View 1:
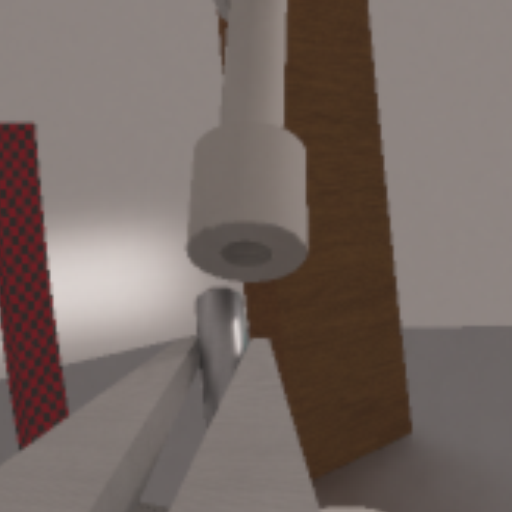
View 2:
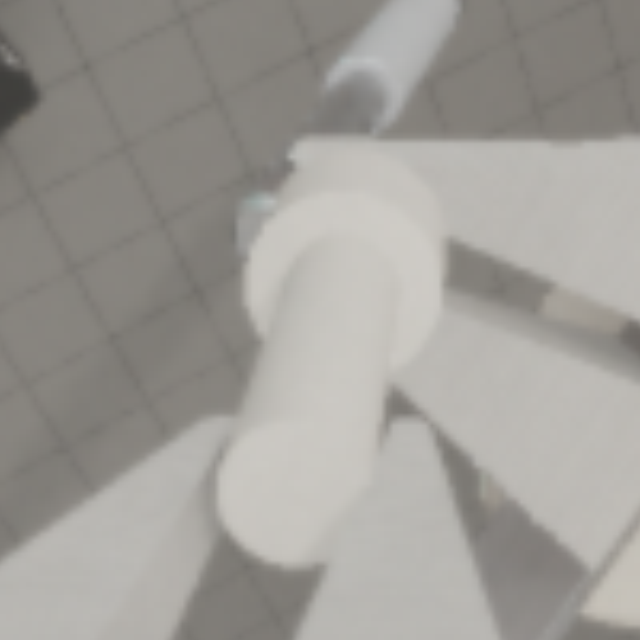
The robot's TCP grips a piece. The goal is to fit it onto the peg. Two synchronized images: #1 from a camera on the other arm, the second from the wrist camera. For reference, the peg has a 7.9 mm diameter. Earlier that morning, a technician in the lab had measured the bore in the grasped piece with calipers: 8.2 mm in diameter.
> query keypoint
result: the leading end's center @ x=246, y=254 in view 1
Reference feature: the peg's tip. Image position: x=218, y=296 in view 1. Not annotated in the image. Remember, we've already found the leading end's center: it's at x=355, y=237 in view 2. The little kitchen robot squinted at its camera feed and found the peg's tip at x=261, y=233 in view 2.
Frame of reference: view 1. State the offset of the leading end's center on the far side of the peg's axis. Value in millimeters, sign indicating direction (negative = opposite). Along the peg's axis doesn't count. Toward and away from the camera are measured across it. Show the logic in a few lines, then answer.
View 1: leading end at x=246, y=254, peg at x=218, y=296
View 2: leading end at x=355, y=237, peg at x=261, y=233
Let g be the gap along the axis, d the offset away from view 1's camera, and s the offset to the right in view 1
s ≈ 5.2 mm
In view 1 it looks 6.2 mm out along the axis: 0.85 g - 0.53 d + 0.01 s = 6.2
In view 2 it looks 8.3 mm across the axis (right is positive): -0.99 d - 0.16 s = 8.3
Solving: g = 1.5 mm, d = -9.2 mm
Answer: -9.2
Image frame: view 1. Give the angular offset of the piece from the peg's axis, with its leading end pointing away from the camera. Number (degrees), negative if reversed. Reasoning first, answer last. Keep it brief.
Leading end at x=246, y=254
50 mm back along its center line: x=256, y=24
If it were straight, that would be at x=226, y=39
The difference has a component of 15.0 px towards the camera
At about 3.88 px/mm, that's 15.0 / 3.88 = 3.9 mm
Its tail end leans asin(3.9 / 50) = 4° that way, so its leading end points away from the camera
Answer: 4
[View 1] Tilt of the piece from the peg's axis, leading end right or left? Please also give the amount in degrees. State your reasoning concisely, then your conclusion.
Leading end at x=246, y=254
50 mm back along its center line: x=256, y=24
If it were straight, that would be at x=226, y=39
The difference has a component of 31.2 px right
At about 5.26 px/mm, that's 31.2 / 5.26 = 5.9 mm
Its tail end leans asin(5.9 / 50) = 7° that way, so its leading end points left
Answer: left, 7°
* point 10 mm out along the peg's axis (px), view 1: x=213, y=246
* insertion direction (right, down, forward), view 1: [0.20, 0.80, -0.57]
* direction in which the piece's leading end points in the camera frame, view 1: [0.07, 0.85, -0.53]
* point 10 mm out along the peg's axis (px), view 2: x=239, y=264
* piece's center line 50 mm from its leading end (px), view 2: x=317, y=395
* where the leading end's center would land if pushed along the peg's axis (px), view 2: x=358, y=233
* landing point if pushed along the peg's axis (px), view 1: x=247, y=261
